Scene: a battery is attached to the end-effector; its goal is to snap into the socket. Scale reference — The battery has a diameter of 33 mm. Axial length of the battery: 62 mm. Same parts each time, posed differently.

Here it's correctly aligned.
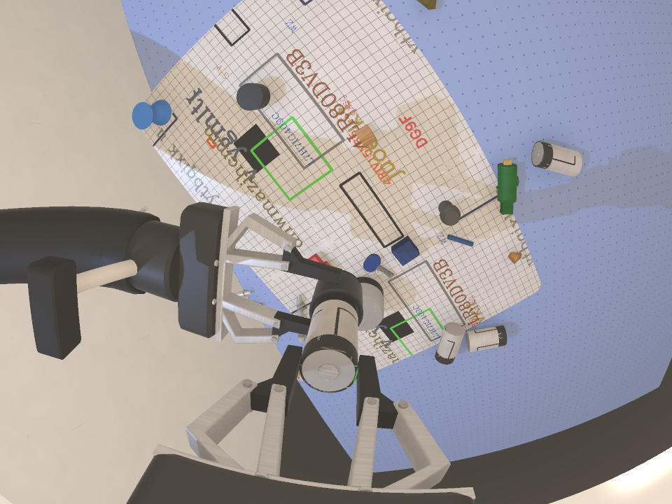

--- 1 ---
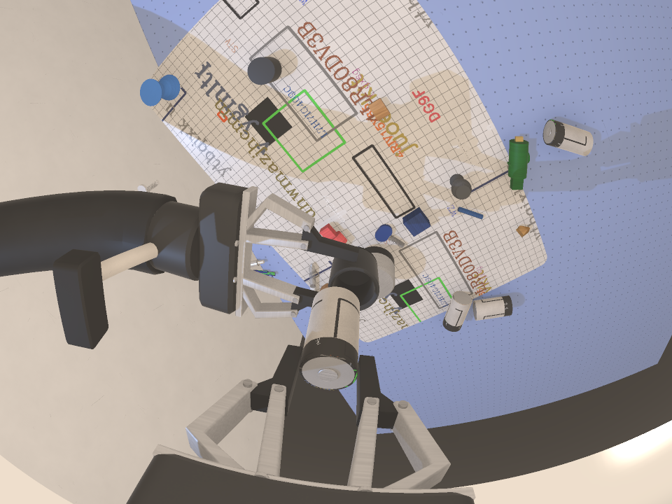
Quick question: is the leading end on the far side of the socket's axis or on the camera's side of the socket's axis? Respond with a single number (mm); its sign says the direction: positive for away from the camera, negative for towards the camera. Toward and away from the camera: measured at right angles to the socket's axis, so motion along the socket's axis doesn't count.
-4.1

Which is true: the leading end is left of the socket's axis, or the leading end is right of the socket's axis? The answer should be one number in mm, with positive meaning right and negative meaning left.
-11.6

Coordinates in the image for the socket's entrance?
(353, 290)

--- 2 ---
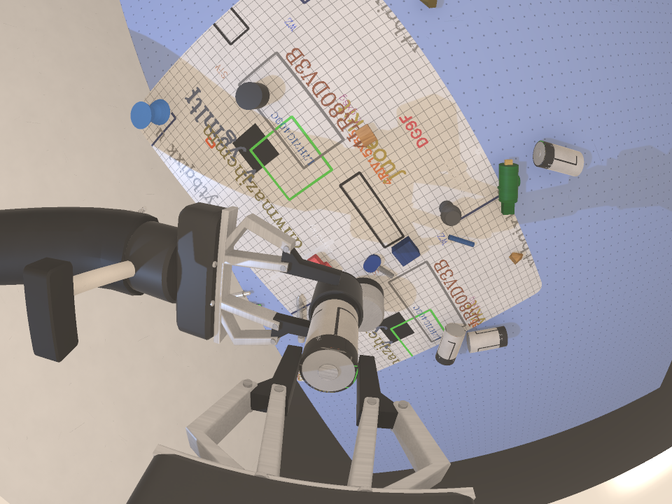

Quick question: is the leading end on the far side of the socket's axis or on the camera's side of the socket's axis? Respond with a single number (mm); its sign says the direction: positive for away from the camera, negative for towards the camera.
-0.1

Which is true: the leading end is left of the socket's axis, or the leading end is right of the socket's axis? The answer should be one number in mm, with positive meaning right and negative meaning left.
0.0

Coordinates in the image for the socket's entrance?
(335, 315)

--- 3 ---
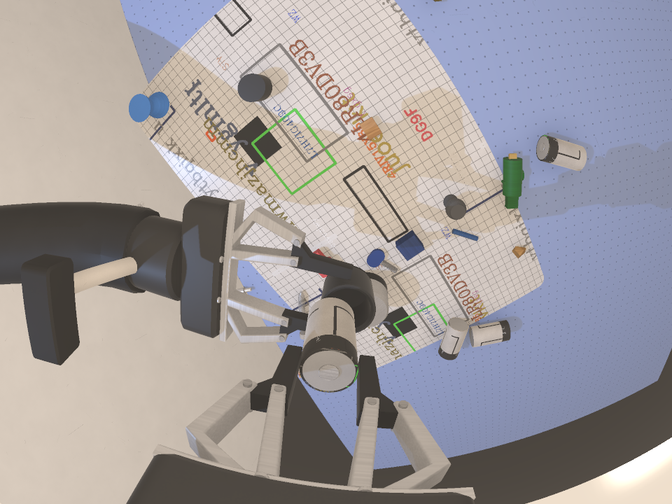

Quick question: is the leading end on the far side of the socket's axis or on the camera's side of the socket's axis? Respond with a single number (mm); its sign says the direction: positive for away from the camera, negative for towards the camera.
4.8

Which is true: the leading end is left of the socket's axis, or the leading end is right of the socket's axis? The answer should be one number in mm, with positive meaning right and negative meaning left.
-11.6

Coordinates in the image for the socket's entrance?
(347, 310)

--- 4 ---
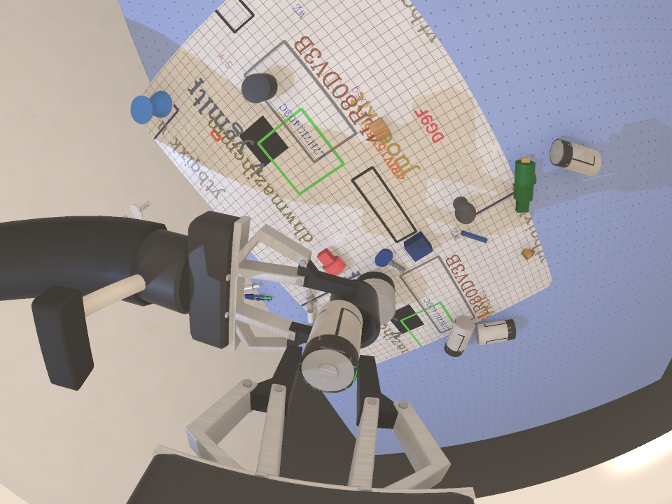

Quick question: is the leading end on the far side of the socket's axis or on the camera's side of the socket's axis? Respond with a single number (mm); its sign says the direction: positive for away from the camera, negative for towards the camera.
-7.5

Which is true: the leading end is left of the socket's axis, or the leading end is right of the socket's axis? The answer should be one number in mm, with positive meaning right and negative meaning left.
-10.0

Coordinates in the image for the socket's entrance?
(352, 328)

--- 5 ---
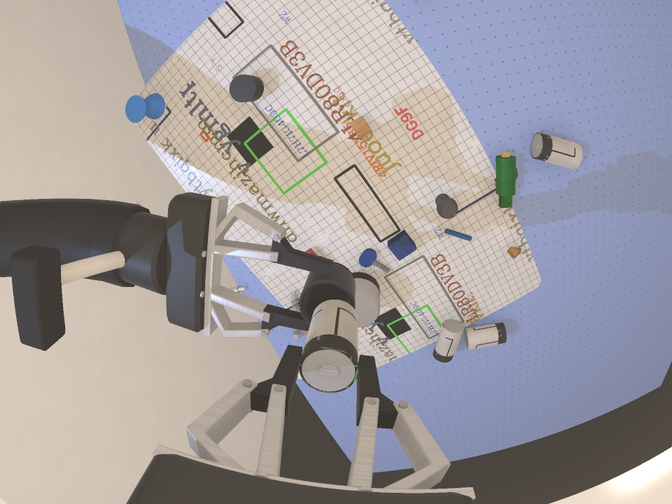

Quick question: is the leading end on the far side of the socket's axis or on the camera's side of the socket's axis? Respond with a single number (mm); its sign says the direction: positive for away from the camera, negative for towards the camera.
8.3

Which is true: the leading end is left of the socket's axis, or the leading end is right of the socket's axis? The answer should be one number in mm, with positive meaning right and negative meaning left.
7.5

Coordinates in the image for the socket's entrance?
(326, 306)

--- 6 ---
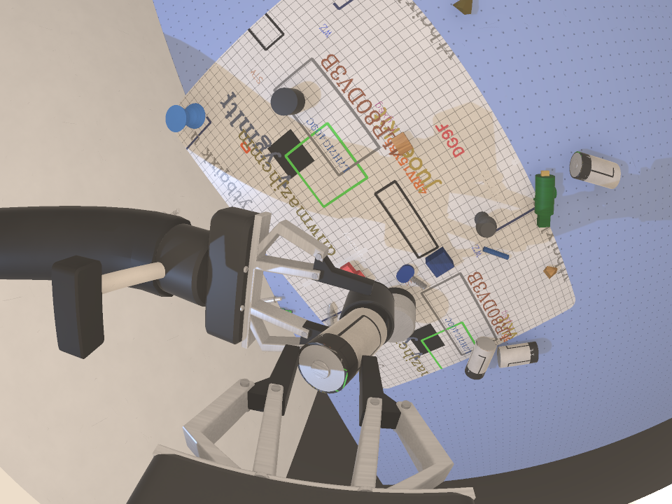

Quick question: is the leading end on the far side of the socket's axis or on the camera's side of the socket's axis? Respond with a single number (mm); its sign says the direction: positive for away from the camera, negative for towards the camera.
-0.1

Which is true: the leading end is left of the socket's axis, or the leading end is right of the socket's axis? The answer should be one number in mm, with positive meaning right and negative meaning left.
-0.1

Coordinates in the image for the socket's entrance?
(366, 325)

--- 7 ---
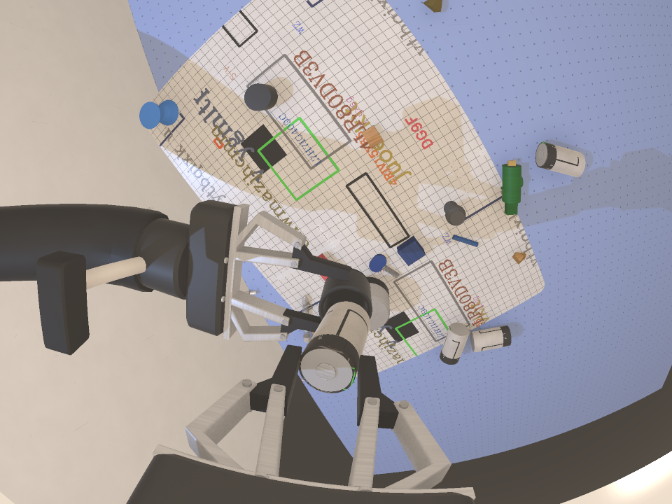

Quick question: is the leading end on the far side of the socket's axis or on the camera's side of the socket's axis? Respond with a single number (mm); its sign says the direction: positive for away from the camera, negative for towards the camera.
2.5

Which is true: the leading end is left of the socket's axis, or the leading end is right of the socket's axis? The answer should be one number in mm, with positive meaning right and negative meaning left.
2.4

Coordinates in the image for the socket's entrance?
(345, 310)
